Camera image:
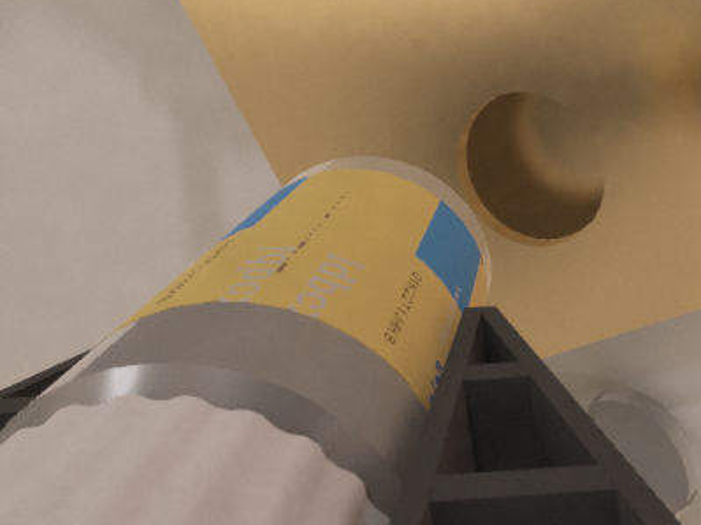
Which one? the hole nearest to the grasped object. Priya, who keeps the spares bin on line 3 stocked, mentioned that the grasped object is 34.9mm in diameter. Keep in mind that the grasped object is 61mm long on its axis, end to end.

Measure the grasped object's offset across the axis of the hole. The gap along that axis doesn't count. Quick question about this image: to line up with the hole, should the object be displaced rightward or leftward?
It should be displaced leftward.

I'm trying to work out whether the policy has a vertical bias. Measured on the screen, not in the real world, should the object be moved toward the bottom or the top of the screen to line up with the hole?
Bottom

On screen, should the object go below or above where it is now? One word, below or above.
below

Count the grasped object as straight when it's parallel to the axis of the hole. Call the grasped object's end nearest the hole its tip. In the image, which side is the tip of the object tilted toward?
Left
